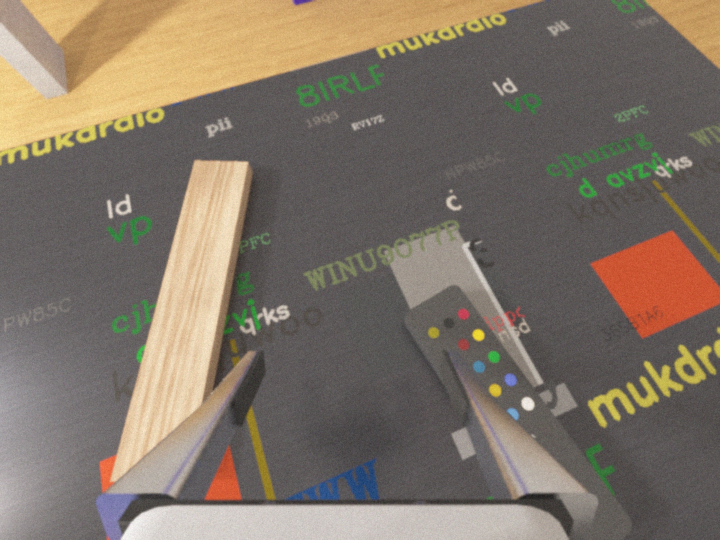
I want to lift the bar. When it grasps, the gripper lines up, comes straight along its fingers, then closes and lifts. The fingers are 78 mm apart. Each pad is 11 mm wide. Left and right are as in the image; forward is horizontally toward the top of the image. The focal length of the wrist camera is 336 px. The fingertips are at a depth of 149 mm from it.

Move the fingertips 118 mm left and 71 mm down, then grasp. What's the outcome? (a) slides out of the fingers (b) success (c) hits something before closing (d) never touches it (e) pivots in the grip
b

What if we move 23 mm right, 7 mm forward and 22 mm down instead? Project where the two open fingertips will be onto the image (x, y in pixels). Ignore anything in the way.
(322, 351) and (475, 351)

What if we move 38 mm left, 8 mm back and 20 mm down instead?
(196, 382) and (355, 381)
